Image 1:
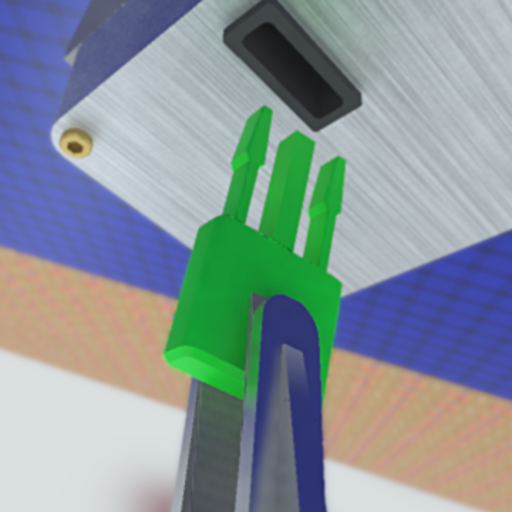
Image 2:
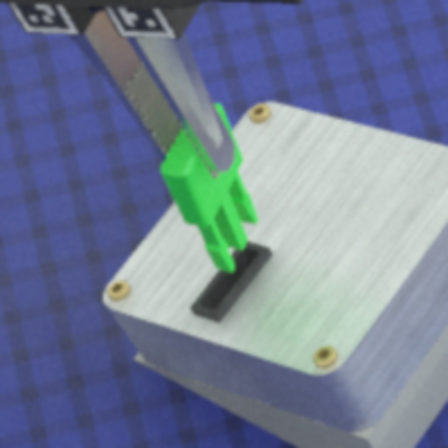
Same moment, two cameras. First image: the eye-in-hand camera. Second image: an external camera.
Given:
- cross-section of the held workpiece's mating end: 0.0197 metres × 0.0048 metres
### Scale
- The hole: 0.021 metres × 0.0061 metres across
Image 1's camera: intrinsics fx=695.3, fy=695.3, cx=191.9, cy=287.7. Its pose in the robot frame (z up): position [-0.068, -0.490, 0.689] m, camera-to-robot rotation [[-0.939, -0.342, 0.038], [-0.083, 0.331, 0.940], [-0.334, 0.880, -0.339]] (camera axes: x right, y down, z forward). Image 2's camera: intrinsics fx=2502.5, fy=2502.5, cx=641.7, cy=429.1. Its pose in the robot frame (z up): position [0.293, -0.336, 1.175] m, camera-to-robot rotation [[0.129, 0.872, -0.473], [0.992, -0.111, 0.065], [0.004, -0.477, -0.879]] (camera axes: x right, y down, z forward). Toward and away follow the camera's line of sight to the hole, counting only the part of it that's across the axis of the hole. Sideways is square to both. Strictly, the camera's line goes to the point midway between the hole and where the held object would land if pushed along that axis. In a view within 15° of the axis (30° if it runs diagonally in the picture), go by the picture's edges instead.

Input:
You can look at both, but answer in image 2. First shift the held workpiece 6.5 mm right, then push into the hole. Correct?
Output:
No. That move goes the wrong way. Tilt the held workpiece's back end 5.3 deg left and 9.6 deg away from the camera, pivoting on its tip. Roll it 11.6 deg clockwise, as seen from its back end. Shift the held workpiece 6.5 mm left. Then slide it straight in.
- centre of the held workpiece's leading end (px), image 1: (297, 140)
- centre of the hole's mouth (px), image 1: (294, 73)
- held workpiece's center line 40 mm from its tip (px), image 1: (249, 361)
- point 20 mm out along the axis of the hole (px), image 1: (292, 159)
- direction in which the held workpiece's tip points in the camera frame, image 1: [0.24, -0.86, 0.45]
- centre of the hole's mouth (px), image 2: (229, 278)
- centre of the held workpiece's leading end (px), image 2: (237, 243)
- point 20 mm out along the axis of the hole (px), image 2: (197, 228)
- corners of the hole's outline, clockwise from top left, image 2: (243, 246), (260, 251), (215, 310), (198, 304)
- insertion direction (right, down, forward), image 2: [0.29, 0.60, 0.75]
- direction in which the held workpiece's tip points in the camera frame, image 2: [0.13, 0.54, 0.83]
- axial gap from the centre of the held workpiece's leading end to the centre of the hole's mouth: 8.9 mm
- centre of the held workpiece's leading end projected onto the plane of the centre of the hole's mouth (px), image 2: (251, 265)
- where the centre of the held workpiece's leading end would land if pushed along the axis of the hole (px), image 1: (298, 104)
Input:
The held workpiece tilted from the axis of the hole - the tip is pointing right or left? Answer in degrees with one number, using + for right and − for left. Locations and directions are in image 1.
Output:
8.7
